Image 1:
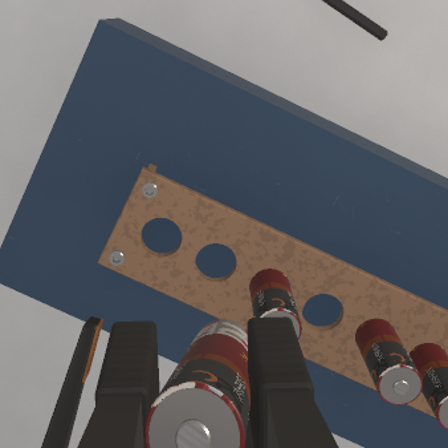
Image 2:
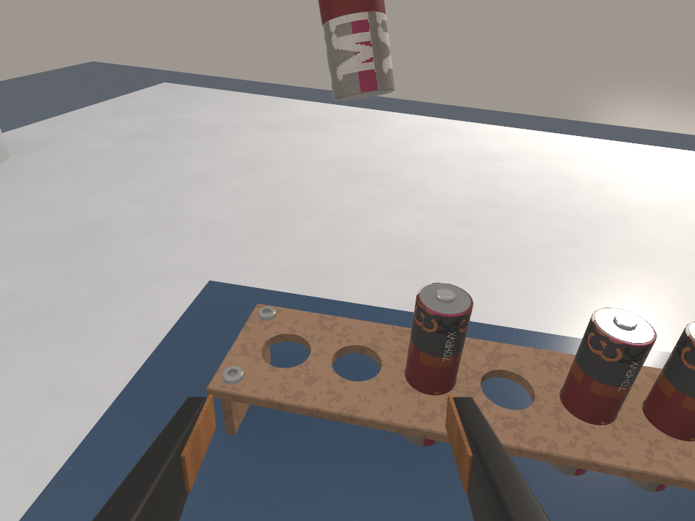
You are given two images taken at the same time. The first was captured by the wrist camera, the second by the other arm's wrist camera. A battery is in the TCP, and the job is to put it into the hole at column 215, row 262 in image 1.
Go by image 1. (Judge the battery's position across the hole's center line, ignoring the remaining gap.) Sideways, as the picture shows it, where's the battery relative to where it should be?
Too far right
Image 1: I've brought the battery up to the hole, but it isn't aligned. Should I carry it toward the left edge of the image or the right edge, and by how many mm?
The left edge, 2 mm
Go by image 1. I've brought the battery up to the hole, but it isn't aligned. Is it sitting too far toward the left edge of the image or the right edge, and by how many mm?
The right edge, 2 mm
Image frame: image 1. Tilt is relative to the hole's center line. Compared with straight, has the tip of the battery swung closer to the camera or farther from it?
farther
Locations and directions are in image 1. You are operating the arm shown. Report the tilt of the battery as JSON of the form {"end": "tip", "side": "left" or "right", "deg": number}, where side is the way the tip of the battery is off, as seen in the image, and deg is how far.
{"end": "tip", "side": "right", "deg": 6}
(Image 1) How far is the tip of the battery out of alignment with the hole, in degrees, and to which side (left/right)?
6 degrees, right
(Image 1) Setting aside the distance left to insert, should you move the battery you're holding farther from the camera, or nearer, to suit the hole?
Farther
